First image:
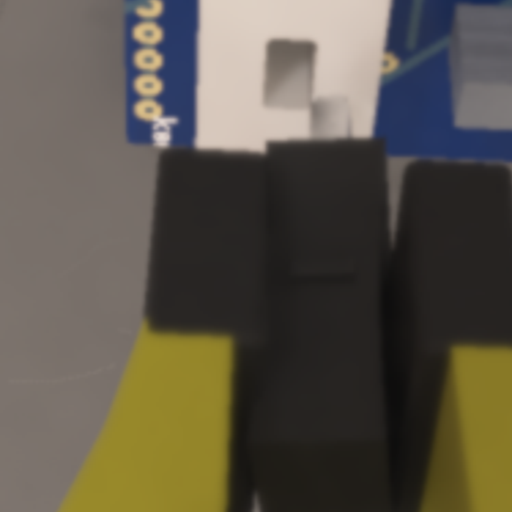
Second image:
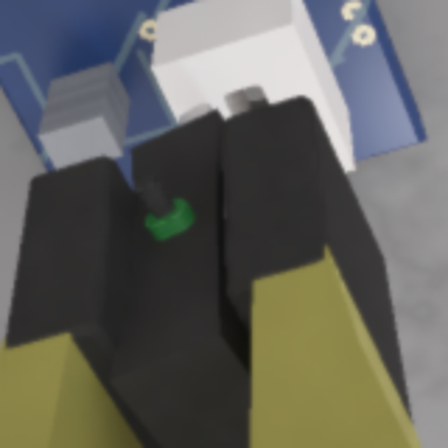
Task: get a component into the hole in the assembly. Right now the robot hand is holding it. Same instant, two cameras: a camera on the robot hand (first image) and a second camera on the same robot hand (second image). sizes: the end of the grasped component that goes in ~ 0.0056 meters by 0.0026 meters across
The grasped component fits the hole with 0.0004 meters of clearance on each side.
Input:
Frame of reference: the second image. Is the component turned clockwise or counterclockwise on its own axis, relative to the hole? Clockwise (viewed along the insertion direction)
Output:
Counterclockwise
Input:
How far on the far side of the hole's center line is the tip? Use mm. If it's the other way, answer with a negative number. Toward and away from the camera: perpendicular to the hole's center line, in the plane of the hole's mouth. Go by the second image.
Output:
-1
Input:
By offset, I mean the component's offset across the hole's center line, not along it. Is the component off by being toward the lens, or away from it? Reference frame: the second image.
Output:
Toward the lens, 1 mm.
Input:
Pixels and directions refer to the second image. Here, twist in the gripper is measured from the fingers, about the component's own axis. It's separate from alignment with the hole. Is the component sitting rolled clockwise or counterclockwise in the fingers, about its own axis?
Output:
Counterclockwise
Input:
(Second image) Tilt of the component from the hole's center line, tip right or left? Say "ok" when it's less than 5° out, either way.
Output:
ok
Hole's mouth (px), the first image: x=289, y=75
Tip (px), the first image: x=333, y=116
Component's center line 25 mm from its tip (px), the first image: x=325, y=435
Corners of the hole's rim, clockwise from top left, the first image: x=266, y=37, x=318, y=40, x=311, y=110, x=261, y=108
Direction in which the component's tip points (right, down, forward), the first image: [0.00, -0.76, 0.65]
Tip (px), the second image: x=210, y=123
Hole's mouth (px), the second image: x=255, y=119
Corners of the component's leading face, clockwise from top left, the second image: x=187, y=109, x=207, y=100, x=232, y=136, x=212, y=145
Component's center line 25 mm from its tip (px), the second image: x=210, y=366
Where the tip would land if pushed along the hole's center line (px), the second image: x=210, y=110
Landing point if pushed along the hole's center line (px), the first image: x=333, y=99
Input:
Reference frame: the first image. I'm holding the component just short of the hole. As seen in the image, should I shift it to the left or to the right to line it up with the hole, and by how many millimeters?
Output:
To the left, 3 mm
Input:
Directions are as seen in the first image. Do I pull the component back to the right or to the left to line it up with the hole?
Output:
left
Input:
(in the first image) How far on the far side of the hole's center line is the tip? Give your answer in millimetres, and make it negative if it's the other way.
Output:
2
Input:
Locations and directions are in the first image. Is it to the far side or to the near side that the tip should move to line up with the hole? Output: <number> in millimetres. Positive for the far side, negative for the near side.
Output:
-2
